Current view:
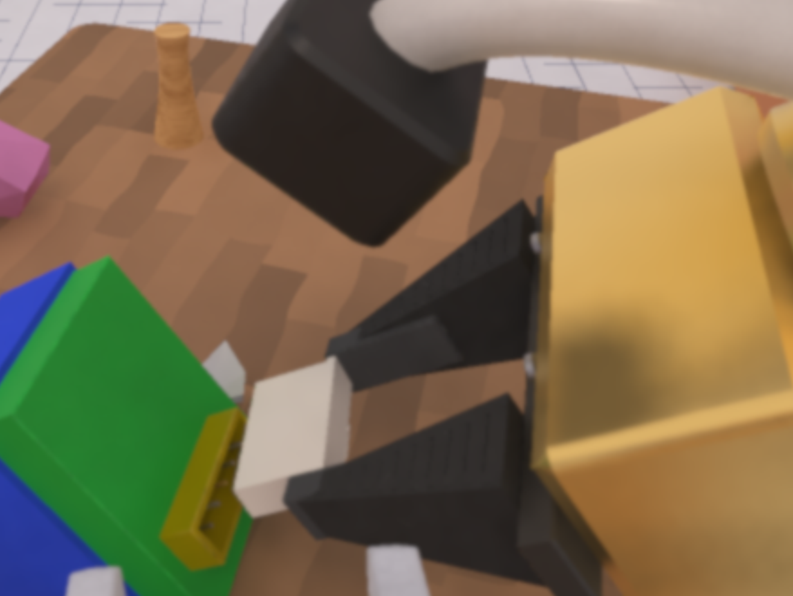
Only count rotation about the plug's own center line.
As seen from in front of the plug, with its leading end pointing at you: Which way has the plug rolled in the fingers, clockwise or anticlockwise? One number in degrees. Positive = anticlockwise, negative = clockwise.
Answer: 0.5

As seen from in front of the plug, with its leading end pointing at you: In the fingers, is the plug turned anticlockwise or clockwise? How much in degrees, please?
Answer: 0.5 degrees anticlockwise
